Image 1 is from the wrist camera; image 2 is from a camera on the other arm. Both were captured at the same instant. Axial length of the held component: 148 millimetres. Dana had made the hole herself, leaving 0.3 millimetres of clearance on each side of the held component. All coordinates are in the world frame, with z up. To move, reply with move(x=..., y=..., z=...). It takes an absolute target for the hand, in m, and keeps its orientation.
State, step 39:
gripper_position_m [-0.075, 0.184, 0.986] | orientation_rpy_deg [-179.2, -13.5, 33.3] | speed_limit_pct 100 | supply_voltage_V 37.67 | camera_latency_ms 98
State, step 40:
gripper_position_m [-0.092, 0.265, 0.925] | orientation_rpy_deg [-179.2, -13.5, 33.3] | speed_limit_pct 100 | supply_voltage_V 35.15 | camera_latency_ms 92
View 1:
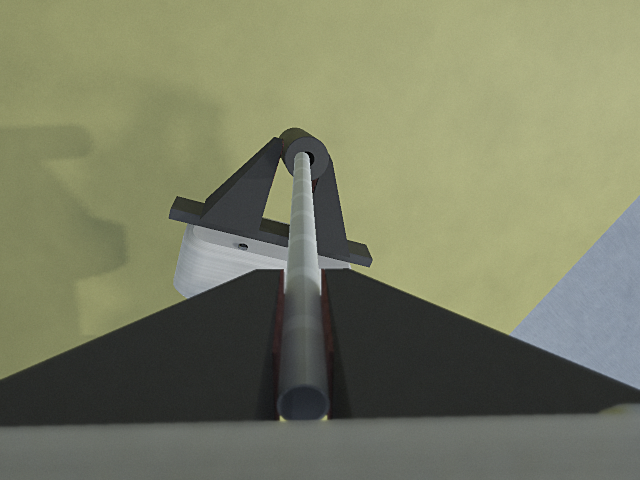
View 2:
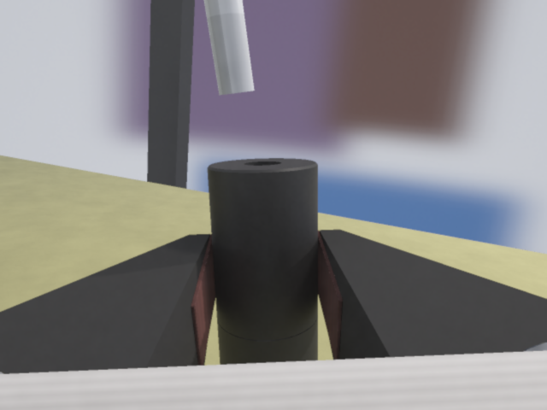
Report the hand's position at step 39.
[-0.075, 0.184, 0.986]
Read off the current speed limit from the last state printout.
100%
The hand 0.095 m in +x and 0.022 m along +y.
move(x=0.003, y=0.287, z=0.925)
